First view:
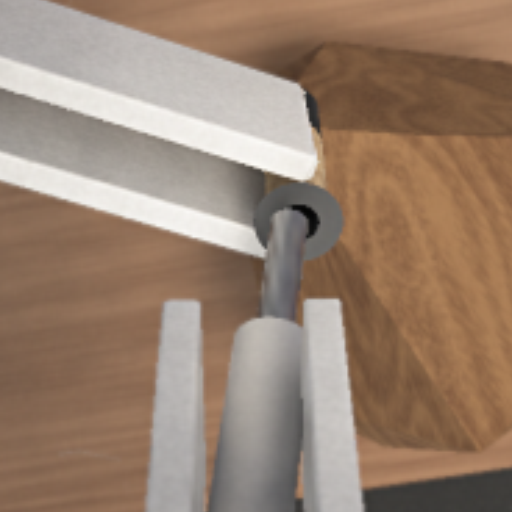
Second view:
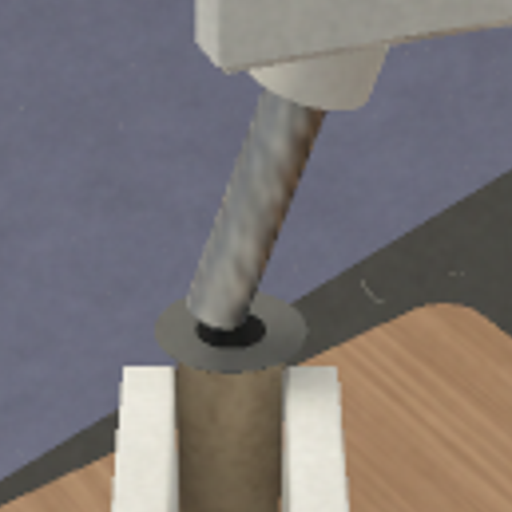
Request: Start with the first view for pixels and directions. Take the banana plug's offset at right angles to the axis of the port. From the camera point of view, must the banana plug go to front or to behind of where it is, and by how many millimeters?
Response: To behind, 1.7 mm
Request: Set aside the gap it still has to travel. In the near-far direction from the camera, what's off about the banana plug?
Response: It's too near the camera.
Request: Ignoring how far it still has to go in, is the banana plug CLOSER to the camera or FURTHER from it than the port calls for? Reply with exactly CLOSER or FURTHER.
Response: CLOSER
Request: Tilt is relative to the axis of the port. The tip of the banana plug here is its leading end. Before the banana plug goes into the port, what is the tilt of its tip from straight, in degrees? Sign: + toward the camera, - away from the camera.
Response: +15°
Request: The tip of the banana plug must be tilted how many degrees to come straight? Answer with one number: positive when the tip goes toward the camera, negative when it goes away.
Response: -15°
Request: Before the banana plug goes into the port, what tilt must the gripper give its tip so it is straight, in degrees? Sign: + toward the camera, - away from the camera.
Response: -15°
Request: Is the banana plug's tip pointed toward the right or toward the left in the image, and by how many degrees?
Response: Toward the right, 8°
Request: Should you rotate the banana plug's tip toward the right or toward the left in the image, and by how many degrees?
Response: Toward the left, 8°
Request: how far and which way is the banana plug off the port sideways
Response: 0.9 mm left
